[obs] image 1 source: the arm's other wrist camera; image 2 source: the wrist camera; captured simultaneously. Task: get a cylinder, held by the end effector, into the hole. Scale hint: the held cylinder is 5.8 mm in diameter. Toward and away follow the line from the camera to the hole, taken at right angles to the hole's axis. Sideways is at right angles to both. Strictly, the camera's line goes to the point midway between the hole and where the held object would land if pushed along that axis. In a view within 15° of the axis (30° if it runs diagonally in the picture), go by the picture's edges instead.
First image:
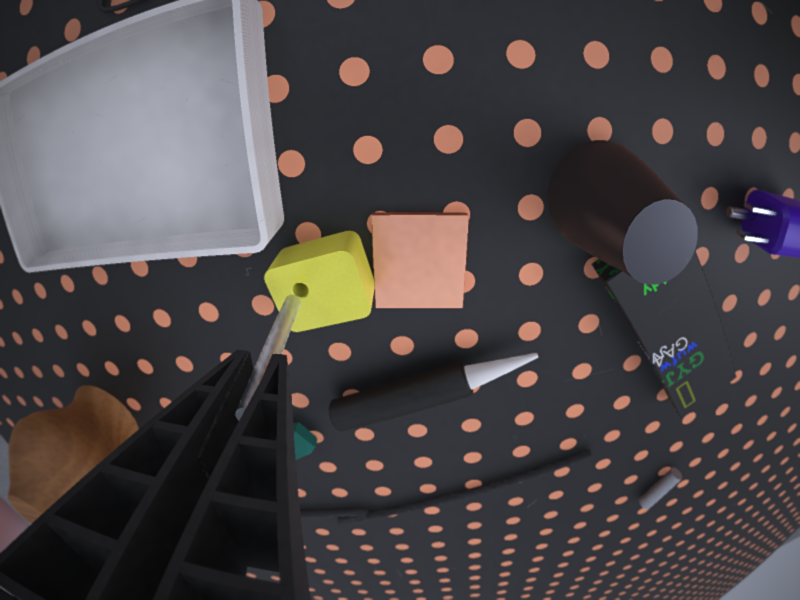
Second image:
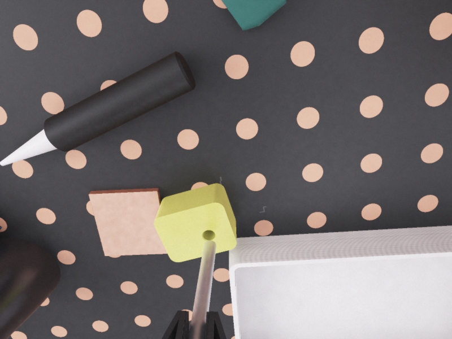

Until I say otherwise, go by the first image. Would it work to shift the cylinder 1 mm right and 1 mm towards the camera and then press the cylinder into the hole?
Not yet. Tilt the cylinder's rear end 4° away from the camera, pivoting on its tip. Then make that move, and slide it straight in.

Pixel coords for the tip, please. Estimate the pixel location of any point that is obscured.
(292, 301)

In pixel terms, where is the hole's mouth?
(300, 290)

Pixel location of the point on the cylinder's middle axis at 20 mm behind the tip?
(280, 331)

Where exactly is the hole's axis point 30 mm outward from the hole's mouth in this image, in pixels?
(278, 338)

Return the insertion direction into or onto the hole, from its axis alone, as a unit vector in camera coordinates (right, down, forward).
[0.02, -0.52, 0.85]

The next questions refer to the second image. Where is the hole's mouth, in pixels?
(209, 235)

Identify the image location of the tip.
(210, 245)

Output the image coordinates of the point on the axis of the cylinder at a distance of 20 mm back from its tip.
(205, 278)

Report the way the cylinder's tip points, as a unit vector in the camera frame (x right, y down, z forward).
[0.06, -0.47, 0.88]

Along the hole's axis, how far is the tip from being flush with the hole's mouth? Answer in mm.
8 mm

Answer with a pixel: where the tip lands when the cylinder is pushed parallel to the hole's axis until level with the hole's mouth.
(210, 235)

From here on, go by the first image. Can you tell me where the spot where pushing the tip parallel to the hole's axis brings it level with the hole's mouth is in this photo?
(297, 291)
